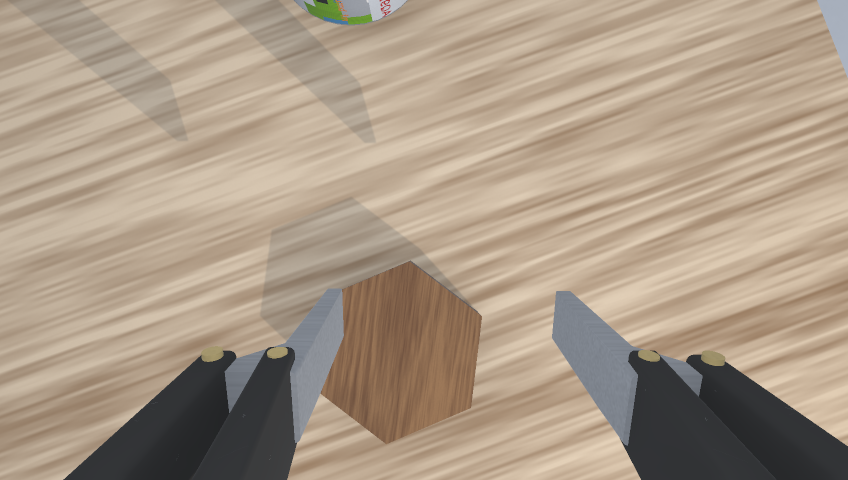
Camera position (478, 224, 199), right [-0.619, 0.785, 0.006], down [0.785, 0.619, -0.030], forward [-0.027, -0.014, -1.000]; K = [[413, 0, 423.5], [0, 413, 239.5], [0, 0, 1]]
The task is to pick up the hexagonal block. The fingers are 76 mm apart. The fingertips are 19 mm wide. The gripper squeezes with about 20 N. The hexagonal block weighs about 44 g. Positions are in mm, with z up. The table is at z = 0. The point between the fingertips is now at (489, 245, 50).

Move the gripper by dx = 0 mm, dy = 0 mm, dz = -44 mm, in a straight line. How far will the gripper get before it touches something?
About 31 mm

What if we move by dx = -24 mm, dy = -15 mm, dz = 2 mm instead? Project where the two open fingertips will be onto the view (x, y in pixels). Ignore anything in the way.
(349, 234) and (561, 236)

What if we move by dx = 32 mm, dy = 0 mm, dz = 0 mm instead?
(286, 384) and (498, 386)
